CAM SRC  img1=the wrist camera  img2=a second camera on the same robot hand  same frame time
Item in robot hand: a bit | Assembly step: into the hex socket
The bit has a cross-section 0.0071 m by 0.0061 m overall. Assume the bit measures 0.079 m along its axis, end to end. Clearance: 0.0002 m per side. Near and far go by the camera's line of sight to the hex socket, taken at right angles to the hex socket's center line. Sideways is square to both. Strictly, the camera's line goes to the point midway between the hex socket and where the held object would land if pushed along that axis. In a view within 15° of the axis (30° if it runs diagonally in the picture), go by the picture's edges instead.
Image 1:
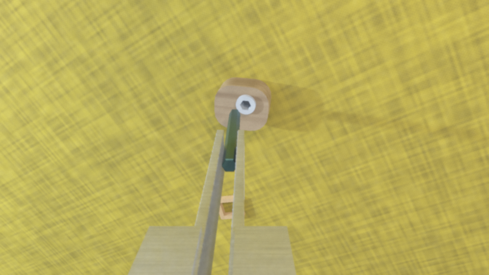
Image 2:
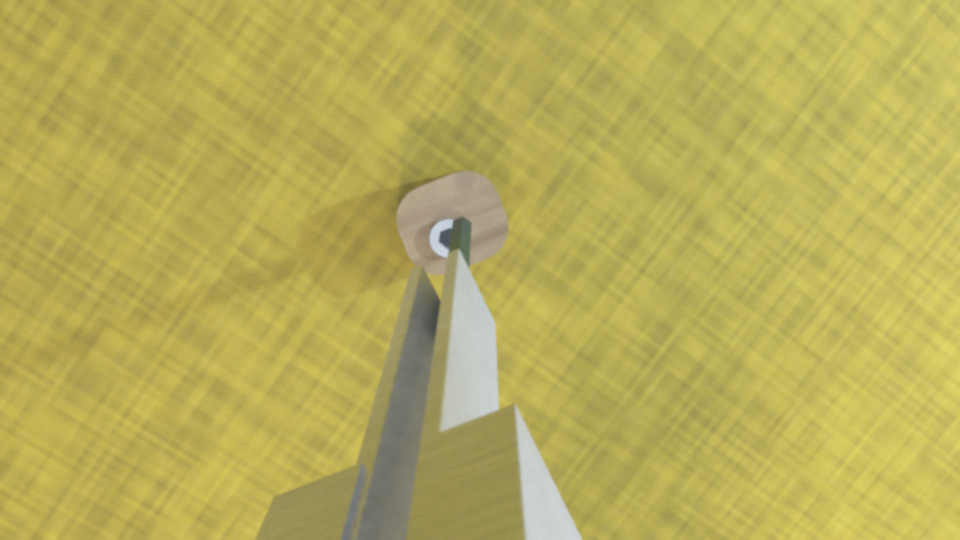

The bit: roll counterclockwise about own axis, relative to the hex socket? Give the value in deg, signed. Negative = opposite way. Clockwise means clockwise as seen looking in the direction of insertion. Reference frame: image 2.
3

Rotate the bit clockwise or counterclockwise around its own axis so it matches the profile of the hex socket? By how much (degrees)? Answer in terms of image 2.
3° clockwise

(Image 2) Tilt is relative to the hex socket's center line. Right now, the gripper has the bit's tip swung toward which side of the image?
Right

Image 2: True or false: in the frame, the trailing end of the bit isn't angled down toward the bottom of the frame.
False

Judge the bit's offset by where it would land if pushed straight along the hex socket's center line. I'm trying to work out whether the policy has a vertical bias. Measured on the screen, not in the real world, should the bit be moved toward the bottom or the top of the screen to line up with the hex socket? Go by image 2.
Bottom

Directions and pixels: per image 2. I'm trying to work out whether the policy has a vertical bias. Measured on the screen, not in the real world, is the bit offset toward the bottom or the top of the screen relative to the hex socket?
Top
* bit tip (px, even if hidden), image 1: [234, 113]
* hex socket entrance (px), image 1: [245, 105]
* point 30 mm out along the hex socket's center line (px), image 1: [237, 125]
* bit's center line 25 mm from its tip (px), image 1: [233, 126]
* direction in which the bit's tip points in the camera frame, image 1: [0.00, -0.35, 0.94]
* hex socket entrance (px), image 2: [448, 238]
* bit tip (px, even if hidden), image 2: [461, 226]
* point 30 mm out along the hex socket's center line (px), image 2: [452, 249]
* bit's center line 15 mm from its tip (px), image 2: [460, 240]
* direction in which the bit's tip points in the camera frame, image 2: [0.00, -0.35, 0.94]
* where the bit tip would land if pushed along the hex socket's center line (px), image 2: [460, 224]
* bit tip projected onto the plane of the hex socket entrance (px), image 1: [237, 108]

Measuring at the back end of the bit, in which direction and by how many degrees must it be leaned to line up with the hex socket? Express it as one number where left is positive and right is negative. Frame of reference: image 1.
+5°

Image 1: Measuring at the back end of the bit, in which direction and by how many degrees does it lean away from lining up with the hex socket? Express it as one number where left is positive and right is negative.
-5°
